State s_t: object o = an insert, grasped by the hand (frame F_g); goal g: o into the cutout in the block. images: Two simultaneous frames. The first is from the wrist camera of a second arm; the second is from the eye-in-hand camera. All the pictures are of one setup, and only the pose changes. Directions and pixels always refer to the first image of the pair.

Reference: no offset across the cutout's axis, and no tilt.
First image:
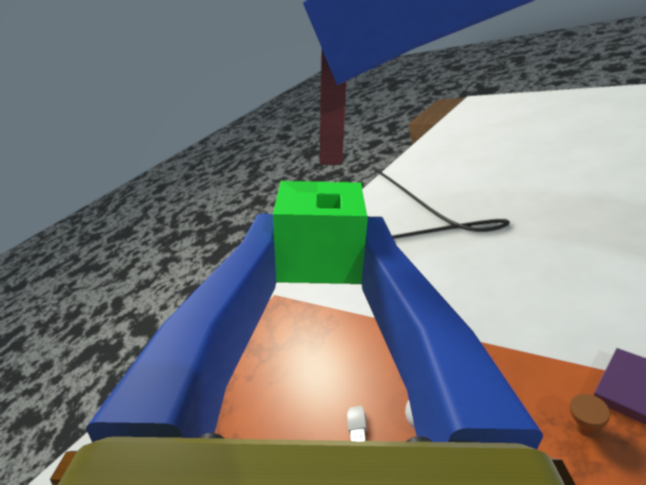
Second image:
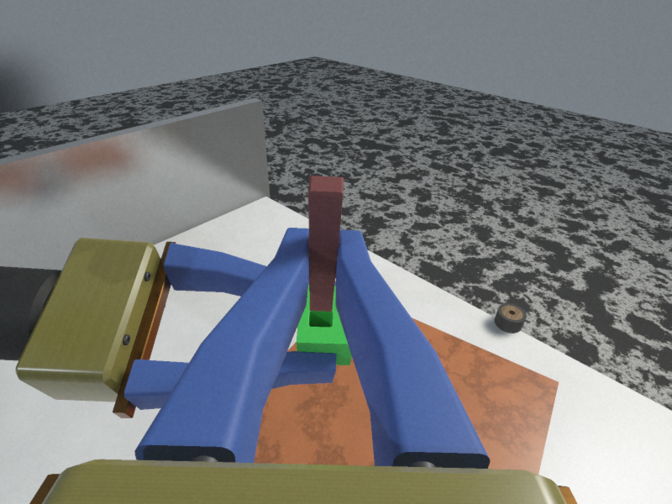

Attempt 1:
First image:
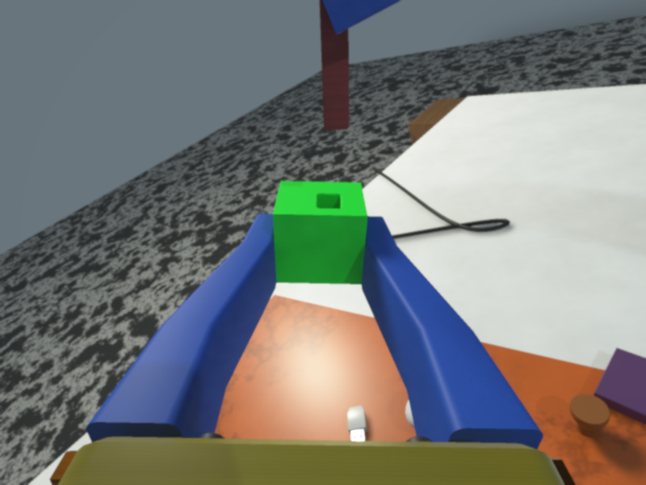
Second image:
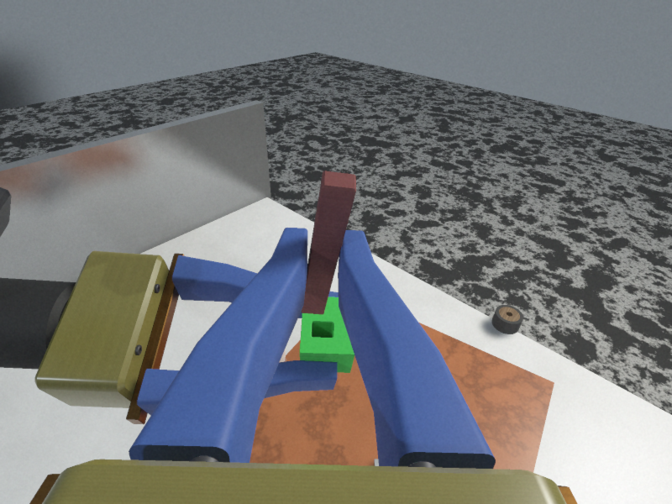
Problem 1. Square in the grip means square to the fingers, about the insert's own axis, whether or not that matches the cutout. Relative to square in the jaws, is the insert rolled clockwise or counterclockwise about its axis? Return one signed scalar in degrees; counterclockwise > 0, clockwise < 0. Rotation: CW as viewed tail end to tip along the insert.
1
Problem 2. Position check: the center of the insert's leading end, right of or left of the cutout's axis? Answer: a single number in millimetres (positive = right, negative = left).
1.4
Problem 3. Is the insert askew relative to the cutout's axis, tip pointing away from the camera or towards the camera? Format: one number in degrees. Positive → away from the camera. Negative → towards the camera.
-6
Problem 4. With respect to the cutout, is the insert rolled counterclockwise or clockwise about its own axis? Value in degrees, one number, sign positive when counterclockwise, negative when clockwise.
0
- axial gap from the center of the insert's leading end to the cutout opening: 27.8 mm

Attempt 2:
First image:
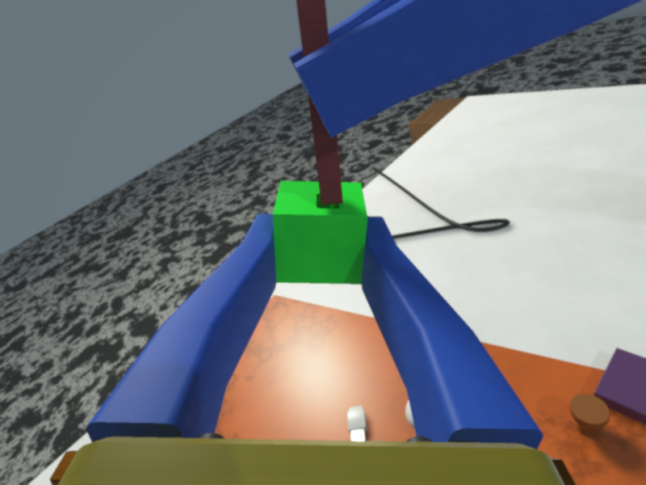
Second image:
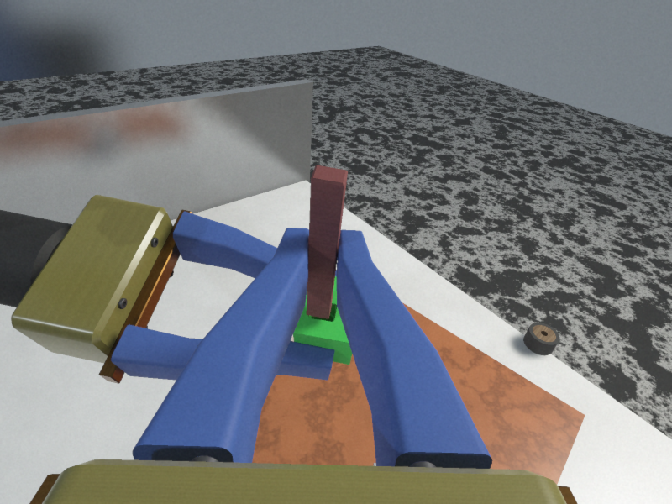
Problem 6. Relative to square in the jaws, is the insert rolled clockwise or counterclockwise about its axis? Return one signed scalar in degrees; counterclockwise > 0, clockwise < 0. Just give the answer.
-9
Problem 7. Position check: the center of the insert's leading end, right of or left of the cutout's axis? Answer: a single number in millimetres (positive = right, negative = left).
1.0
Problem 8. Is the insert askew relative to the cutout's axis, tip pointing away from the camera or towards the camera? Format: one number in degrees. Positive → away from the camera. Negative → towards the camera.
0
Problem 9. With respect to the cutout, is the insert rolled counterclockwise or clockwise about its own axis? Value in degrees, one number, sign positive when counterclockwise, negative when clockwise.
0
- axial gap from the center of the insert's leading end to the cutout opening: 1.7 mm
